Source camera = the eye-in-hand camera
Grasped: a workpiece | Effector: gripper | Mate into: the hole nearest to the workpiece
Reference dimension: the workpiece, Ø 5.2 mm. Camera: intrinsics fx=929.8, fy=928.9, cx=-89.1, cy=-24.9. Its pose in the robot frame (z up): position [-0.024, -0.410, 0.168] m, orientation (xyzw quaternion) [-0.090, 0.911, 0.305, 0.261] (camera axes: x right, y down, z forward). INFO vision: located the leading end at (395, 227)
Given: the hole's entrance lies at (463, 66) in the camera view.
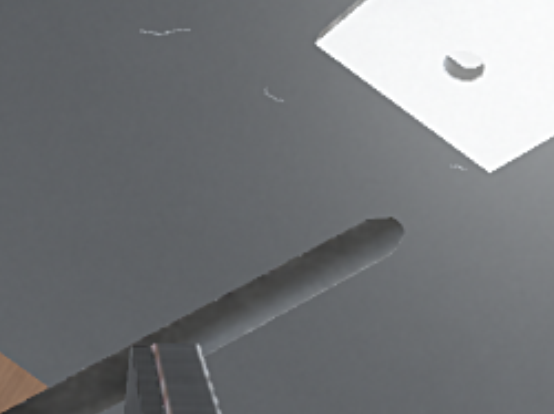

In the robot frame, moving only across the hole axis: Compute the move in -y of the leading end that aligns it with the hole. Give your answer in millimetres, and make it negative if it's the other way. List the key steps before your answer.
Move right ≈ 3.4 mm, along [-0.99, -0.15, 0.00]
Move away from the camera ≈ -5.3 mm, along [-0.15, 0.99, 0.00]
y: 3.4 × -0.15 + -5.3 × 0.99 = -5.8 mm
Answer: +5.8
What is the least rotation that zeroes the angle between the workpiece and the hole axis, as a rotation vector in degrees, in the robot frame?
[8, -33, 0]
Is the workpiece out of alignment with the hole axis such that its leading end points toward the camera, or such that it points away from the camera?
Toward
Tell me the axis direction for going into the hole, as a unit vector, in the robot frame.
[0.00, 0.00, -1.00]
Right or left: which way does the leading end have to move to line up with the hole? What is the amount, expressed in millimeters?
3.4 mm right
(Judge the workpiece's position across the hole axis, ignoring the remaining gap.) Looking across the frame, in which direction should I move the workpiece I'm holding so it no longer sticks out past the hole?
To the right.
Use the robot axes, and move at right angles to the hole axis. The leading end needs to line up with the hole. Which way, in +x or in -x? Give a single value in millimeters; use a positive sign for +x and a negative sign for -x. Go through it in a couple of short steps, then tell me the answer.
Move right ≈ 3.4 mm, along [-0.99, -0.15, 0.00]
Move away from the camera ≈ -5.3 mm, along [-0.15, 0.99, 0.00]
x: 3.4 × -0.99 + -5.3 × -0.15 = -2.6 mm
Answer: -2.6
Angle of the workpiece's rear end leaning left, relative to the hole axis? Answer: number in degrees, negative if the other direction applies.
+34
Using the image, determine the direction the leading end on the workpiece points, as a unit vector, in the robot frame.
[-0.55, -0.12, -0.83]
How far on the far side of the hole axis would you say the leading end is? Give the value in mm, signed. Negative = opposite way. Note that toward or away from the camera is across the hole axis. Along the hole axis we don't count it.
+5.3
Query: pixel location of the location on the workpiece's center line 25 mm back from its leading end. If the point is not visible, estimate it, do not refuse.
(246, 308)
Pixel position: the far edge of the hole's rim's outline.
(459, 80)
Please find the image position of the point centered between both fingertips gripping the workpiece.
(56, 395)
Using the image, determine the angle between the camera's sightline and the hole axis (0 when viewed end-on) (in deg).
36
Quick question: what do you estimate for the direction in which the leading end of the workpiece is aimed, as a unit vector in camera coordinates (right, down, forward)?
[0.90, -0.35, 0.26]
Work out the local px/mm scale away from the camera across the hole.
5.2
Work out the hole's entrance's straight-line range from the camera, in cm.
16.7 cm
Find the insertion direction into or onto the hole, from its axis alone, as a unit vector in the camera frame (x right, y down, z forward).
[0.53, -0.51, 0.68]
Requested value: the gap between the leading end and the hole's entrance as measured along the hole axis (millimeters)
32.2
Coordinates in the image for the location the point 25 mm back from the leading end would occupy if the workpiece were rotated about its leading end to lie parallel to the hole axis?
(357, 375)
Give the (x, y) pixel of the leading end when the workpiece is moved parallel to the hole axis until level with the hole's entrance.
(432, 87)
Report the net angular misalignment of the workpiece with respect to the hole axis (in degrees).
34
